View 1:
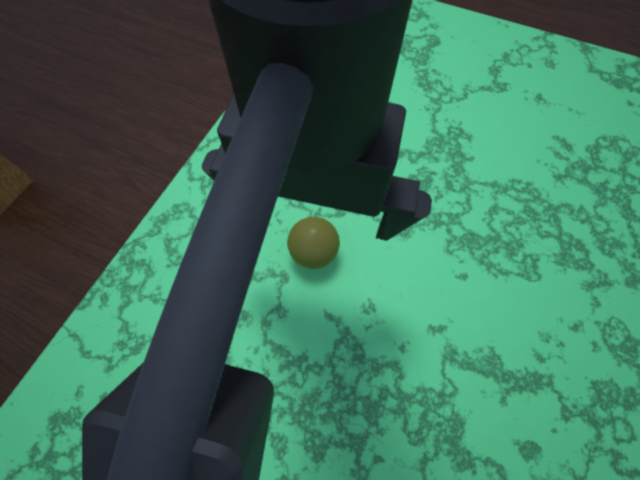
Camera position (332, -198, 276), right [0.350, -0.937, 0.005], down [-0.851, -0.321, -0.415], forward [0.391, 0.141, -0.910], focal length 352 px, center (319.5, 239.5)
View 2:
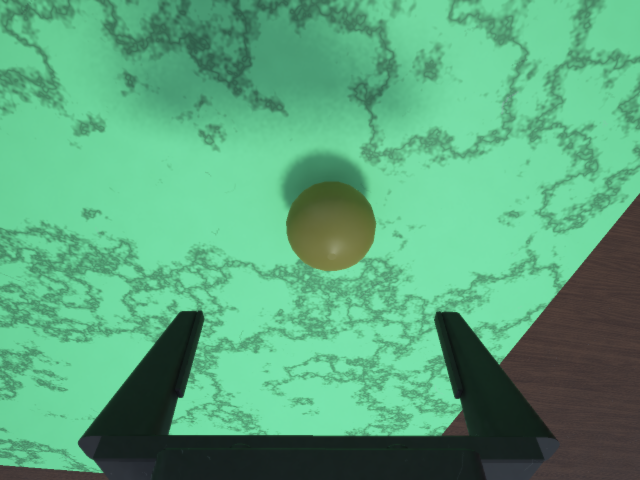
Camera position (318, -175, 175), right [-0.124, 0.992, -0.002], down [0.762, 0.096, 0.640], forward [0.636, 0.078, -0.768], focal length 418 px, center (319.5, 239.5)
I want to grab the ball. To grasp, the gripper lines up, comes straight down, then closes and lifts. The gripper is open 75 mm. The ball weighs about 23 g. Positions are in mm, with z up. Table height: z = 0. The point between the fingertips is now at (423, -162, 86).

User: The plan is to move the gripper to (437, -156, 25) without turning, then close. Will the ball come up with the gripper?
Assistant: Yes.

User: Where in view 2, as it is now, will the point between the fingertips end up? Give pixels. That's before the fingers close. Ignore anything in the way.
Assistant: (329, 230)

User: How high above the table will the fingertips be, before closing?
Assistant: 25 mm

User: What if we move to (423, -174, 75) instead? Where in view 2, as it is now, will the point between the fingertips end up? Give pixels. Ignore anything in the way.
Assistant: (286, 285)

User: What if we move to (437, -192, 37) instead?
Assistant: (247, 240)
